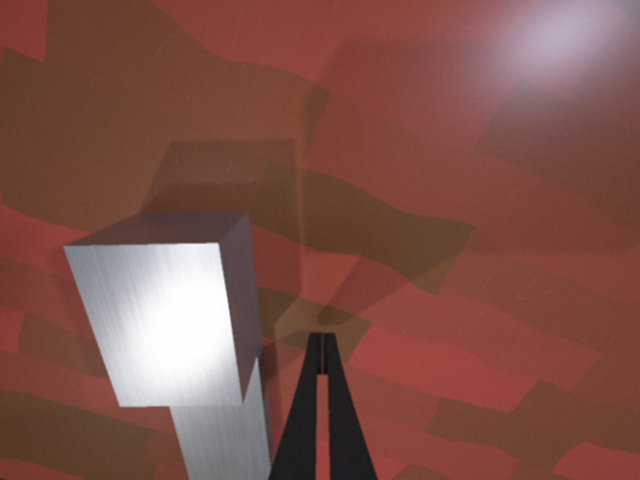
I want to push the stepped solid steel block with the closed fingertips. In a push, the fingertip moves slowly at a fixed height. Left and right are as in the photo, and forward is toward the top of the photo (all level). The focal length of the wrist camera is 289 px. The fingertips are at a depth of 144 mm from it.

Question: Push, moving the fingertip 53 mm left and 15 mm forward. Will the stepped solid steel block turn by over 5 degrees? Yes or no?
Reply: Yes
